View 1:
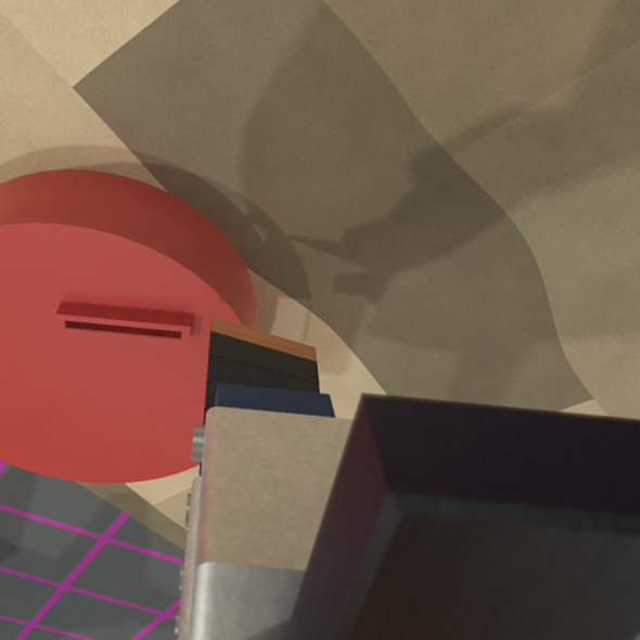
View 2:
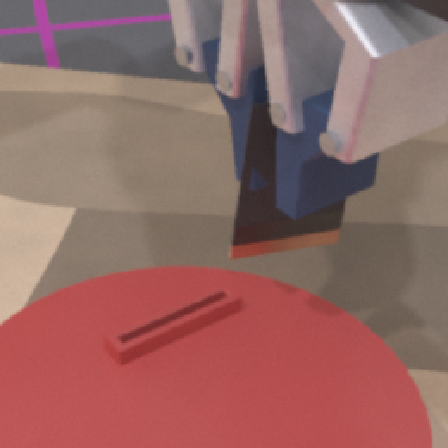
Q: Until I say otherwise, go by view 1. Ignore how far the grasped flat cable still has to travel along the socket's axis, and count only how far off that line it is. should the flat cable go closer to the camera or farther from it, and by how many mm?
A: farther from the camera, 4.9 mm

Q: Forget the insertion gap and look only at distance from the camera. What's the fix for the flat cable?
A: Move it away from the camera.

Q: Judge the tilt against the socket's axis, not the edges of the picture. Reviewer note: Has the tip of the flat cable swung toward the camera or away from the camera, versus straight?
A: The tip has swung 7° toward the camera.

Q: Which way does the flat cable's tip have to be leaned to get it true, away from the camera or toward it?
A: Away

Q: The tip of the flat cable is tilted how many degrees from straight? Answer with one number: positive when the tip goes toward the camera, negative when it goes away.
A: +7°

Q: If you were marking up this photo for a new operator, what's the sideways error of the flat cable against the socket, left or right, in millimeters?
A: Right, 32.3 mm

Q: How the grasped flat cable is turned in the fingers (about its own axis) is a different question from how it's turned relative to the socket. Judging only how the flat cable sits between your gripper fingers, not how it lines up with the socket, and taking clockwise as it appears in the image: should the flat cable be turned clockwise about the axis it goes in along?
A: No

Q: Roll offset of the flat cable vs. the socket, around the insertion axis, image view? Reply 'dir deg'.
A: cw 17

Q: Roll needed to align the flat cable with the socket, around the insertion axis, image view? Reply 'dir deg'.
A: ccw 17
